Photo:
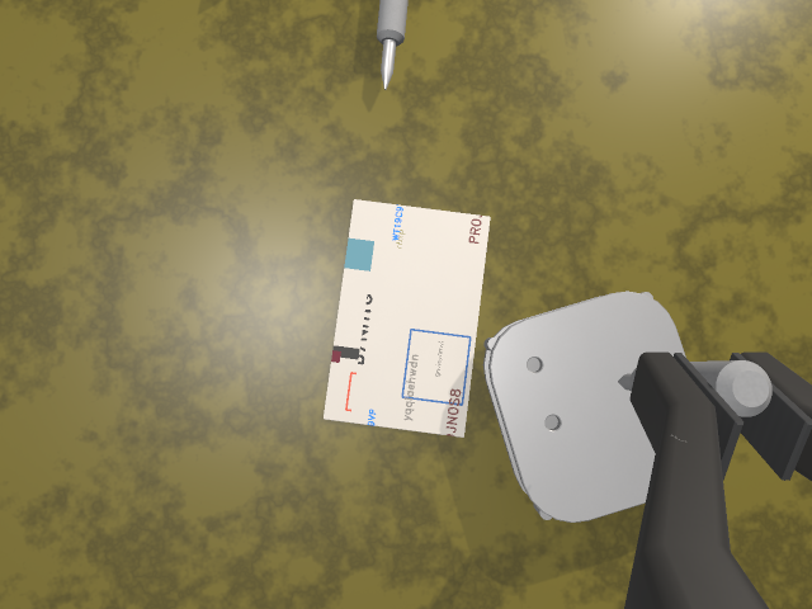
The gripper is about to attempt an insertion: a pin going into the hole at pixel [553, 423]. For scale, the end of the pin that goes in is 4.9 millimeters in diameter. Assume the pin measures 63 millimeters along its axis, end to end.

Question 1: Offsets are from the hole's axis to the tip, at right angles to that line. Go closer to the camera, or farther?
Closer.
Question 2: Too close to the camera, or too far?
Too far.
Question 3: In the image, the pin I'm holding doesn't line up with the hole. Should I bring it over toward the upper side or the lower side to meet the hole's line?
lower
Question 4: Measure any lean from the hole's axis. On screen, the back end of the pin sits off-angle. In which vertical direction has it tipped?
Up
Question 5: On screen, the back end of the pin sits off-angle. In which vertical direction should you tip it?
Down
